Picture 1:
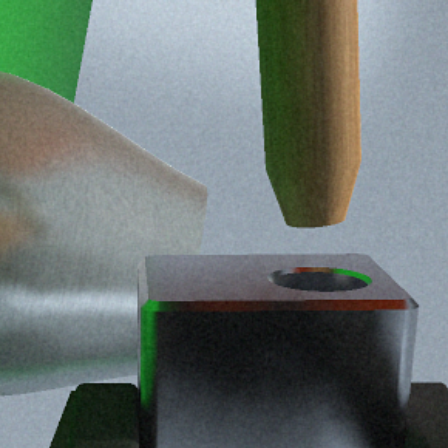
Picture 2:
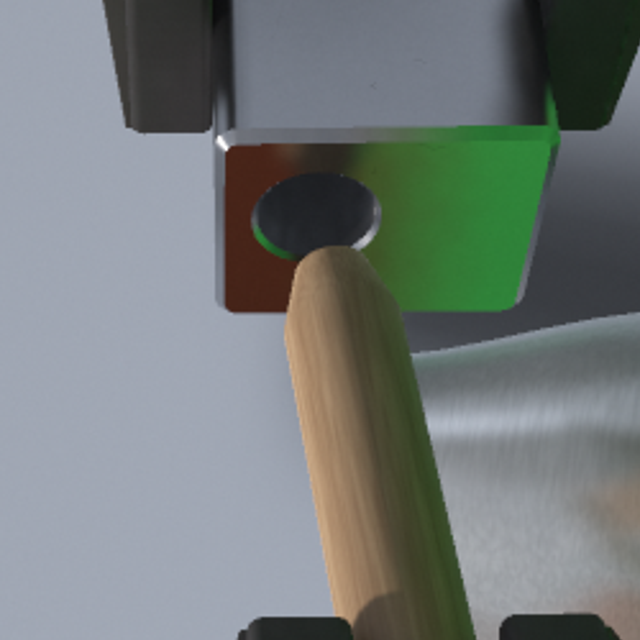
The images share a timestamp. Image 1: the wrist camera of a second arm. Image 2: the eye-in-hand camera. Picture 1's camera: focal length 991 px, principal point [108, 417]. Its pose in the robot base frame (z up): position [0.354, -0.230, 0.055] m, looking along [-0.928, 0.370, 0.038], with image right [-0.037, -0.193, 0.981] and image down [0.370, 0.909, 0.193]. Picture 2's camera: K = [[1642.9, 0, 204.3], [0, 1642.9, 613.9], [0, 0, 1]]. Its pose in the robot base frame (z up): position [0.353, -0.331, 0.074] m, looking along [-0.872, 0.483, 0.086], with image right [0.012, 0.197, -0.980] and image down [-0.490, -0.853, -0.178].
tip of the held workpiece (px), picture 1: [315, 220]
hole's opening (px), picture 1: [319, 278]
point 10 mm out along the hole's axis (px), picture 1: [324, 208]
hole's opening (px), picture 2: [316, 219]
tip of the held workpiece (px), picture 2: [331, 271]
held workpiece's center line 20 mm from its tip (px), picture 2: [361, 416]
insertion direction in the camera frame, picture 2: [-0.01, -0.87, 0.49]
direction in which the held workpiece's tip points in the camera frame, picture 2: [-0.12, -0.86, 0.50]
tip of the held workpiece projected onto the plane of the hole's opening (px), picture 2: [328, 213]
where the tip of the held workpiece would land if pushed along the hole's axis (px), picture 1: [311, 280]

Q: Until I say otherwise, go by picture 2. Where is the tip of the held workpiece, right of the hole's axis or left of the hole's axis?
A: right

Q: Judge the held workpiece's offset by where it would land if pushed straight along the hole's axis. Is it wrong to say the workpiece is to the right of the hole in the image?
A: No

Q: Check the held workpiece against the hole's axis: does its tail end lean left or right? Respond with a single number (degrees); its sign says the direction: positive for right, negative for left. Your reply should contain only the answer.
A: 6

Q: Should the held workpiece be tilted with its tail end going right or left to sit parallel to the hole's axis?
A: left

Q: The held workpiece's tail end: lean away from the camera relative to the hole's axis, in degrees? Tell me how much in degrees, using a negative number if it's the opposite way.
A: 0

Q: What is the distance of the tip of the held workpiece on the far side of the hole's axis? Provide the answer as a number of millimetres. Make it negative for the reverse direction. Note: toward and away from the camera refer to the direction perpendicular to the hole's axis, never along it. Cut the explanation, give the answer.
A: -1

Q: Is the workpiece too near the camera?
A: Yes
